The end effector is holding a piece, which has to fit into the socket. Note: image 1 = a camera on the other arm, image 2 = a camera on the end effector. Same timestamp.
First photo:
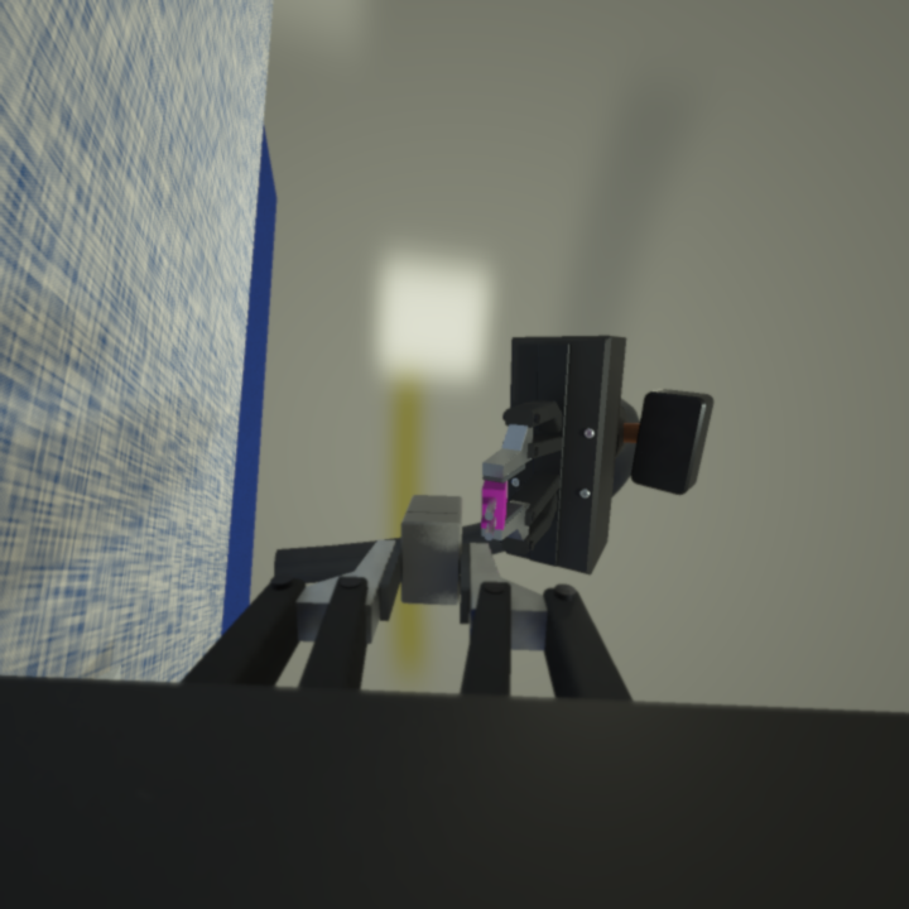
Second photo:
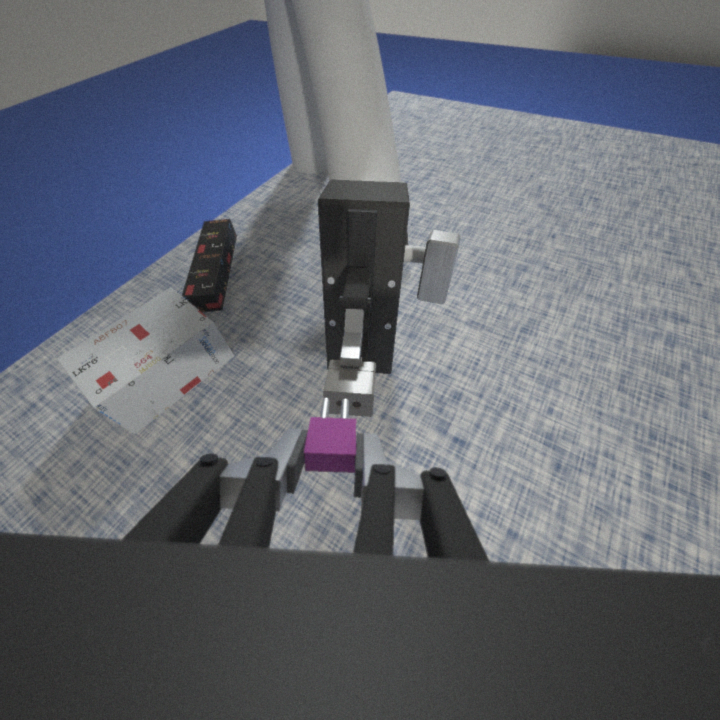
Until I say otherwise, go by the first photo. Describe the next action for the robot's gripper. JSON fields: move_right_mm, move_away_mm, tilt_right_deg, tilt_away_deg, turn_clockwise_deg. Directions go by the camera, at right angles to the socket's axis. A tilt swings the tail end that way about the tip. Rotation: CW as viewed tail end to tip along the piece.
{"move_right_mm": -17.8, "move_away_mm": -4.1, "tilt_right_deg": -8, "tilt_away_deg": 4, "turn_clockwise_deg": -2}
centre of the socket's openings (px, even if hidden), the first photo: [436, 530]
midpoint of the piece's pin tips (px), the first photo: [488, 526]
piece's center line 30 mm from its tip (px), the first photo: [495, 495]
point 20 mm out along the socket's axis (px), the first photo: [440, 510]
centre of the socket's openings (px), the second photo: [348, 404]
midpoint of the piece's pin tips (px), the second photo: [335, 401]
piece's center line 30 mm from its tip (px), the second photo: [330, 456]
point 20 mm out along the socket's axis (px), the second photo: [343, 438]
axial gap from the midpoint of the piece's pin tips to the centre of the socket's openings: 15 mm
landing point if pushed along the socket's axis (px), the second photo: [340, 377]
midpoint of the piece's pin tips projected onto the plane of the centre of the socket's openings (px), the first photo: [491, 543]
